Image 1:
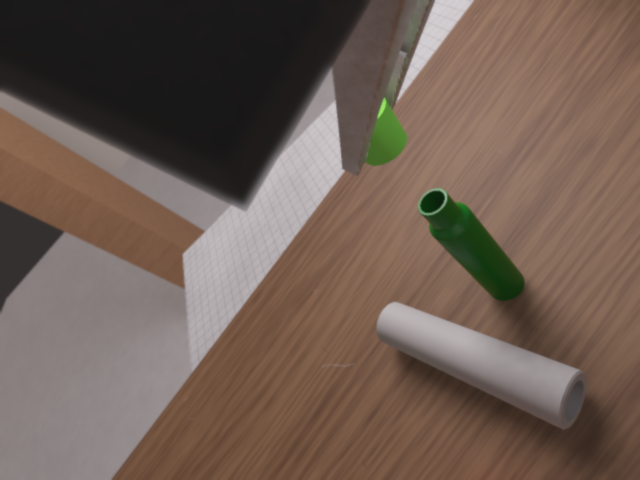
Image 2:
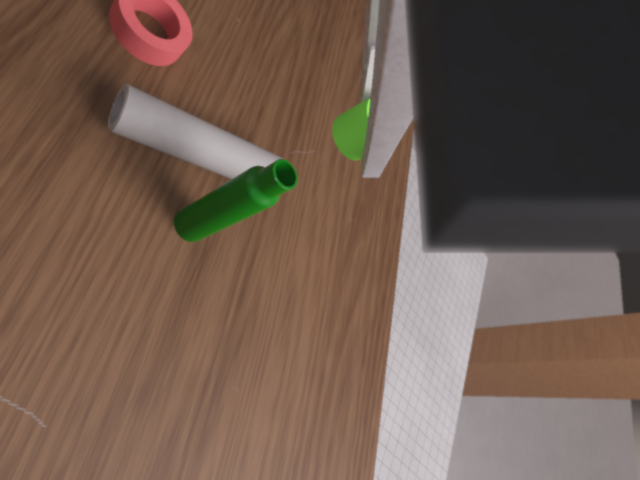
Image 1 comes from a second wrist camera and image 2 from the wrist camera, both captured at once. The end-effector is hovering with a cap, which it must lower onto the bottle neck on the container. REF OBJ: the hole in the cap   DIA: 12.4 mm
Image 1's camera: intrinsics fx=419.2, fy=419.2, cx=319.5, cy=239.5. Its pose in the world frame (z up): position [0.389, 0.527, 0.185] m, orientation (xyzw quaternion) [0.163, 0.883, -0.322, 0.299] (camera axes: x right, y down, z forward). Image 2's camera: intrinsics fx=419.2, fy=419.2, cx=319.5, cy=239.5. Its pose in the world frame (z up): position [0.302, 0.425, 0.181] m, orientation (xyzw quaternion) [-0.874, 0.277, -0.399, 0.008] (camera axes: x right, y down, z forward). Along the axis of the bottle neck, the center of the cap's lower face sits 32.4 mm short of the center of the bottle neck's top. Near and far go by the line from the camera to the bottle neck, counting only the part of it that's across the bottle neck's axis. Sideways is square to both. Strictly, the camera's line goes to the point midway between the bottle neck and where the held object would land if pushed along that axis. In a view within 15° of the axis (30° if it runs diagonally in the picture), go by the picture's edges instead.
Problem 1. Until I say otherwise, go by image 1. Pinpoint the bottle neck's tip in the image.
(432, 201)
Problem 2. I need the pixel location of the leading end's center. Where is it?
(385, 147)
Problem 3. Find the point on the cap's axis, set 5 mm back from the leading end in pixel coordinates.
(378, 136)
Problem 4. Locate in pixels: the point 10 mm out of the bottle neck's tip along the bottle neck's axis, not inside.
(418, 186)
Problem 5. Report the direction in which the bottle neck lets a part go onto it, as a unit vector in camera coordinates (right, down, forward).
[0.63, 0.47, 0.61]
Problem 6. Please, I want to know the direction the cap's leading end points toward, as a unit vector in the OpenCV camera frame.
[0.55, 0.53, 0.65]
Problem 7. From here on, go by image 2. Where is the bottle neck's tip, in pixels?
(285, 173)
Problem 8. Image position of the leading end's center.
(349, 137)
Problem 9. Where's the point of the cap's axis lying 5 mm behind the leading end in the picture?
(360, 131)
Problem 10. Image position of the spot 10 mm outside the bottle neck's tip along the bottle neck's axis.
(303, 164)
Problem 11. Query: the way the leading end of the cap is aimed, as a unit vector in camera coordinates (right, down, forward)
[-0.64, 0.17, 0.75]
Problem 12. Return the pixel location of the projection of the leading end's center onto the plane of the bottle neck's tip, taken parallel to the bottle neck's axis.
(284, 172)
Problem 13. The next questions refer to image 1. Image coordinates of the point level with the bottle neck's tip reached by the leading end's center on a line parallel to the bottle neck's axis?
(433, 202)
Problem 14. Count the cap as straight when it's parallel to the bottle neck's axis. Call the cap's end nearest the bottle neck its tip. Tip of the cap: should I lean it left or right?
Right.
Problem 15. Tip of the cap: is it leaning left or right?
Left.
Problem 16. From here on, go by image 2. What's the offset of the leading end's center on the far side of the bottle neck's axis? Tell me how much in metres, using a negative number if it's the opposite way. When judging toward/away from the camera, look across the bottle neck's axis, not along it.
-0.0004
